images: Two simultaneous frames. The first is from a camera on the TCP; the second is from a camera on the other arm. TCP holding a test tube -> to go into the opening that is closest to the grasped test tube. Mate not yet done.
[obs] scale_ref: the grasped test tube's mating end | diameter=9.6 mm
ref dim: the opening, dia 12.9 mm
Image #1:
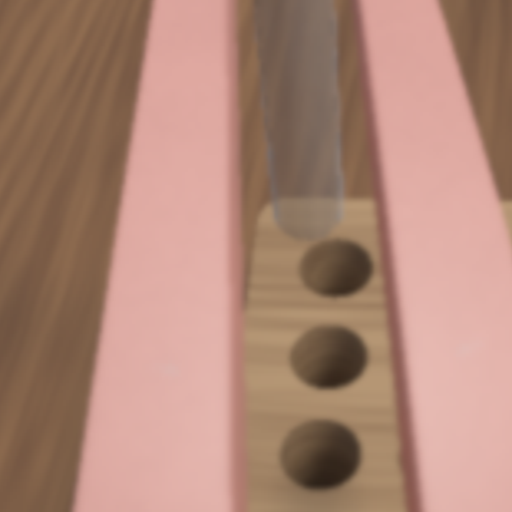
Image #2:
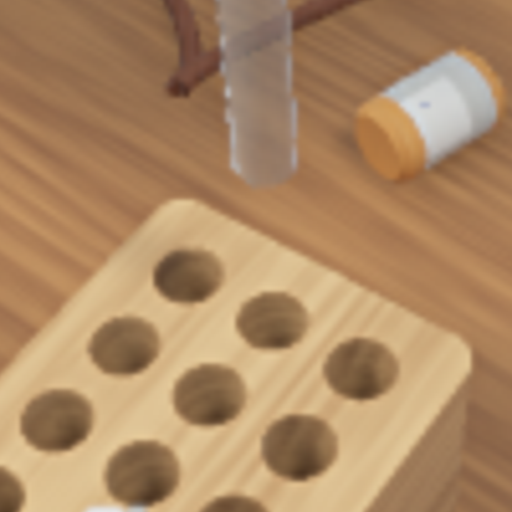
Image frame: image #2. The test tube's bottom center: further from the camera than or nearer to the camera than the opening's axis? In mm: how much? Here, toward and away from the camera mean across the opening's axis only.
Further, 1.6 mm
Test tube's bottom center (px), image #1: [308, 216]
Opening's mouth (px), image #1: [329, 357]
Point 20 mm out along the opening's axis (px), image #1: [325, 287]
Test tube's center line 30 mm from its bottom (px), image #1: [298, 65]
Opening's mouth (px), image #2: [272, 320]
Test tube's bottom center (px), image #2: [265, 166]
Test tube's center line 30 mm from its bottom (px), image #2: [253, 21]
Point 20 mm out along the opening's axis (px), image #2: [266, 248]
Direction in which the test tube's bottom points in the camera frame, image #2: [0.03, 0.60, 0.80]
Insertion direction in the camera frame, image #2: [0.03, 0.60, 0.80]
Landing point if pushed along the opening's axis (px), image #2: [277, 312]
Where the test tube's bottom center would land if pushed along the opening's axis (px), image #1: [317, 358]
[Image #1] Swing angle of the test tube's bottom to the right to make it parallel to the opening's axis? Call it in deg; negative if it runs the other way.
0
